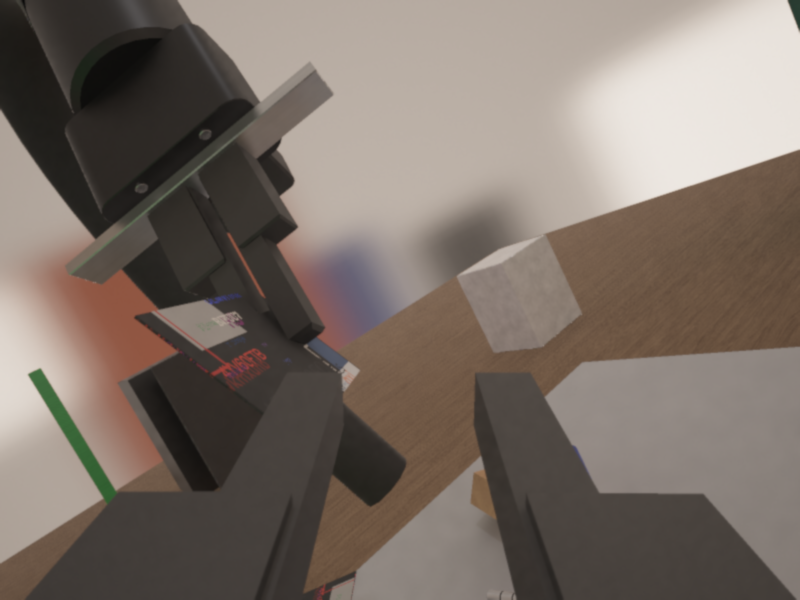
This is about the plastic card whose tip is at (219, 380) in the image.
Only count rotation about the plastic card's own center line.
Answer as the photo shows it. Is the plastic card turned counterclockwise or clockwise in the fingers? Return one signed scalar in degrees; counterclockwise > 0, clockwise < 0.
17

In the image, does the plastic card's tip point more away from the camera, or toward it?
Toward

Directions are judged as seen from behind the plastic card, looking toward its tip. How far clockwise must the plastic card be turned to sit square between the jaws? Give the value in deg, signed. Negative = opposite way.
-17
